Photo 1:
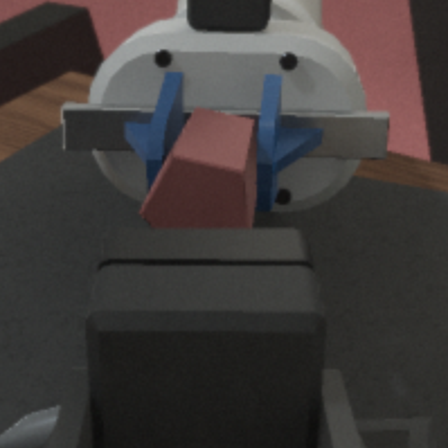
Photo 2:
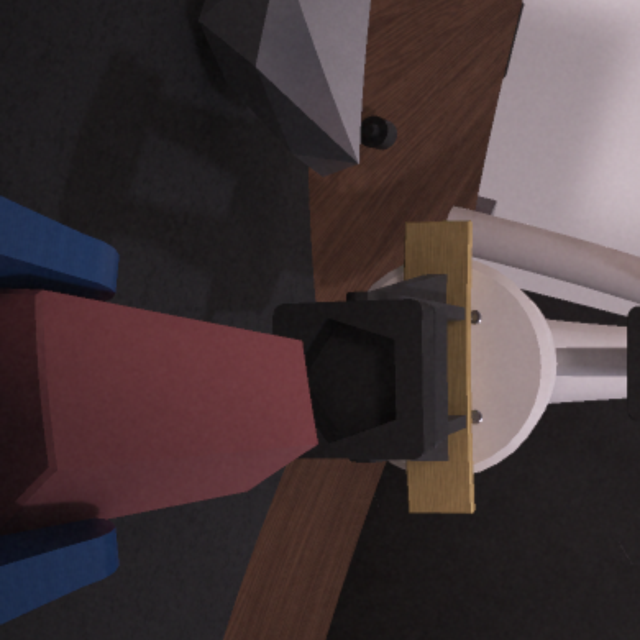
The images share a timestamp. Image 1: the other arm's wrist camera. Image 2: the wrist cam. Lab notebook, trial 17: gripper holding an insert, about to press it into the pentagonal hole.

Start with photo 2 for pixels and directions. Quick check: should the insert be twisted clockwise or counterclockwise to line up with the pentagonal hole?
clockwise

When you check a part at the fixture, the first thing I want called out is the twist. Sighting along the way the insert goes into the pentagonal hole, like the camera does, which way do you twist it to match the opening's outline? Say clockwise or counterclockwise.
clockwise

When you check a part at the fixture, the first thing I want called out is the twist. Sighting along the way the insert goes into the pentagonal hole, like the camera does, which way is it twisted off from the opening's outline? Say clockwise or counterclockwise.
counterclockwise

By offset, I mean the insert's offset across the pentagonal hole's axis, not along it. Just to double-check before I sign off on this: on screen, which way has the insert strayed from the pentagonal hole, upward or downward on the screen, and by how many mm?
Downward, 1.8 mm

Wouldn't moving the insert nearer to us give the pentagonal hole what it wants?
No

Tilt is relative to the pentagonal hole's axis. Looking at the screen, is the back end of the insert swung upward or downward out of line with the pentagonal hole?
upward

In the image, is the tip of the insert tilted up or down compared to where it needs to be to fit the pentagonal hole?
down

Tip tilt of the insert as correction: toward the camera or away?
As correction, the tip should be tilted 6° away from the camera.

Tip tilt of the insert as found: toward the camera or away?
As found, the tip is tilted 6° toward the camera.

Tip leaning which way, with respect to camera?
Toward the camera.
